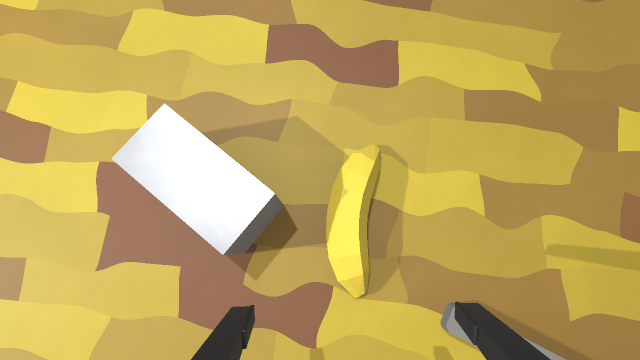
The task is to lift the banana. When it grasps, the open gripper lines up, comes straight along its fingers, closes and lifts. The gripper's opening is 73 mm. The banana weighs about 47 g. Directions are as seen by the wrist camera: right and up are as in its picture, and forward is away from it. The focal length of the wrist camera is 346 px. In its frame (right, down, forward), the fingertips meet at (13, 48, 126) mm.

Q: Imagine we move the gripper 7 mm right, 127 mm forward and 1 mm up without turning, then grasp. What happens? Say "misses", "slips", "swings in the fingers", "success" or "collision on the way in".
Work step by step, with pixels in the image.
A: Open fingertips: (296, 245) and (396, 244)
Their height above the table: 9 mm
Way in: clear.
The fingers overlap it by 18 mm from their tips.
Width at the pads: 29 mm
Once gripped, the pads press on it head-on.
Weight: about 47 g
Center of mass: (352, 215)
The pads can hold that.
Answer: success

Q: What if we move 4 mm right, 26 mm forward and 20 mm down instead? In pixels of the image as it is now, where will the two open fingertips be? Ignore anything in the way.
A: (274, 335) and (440, 332)
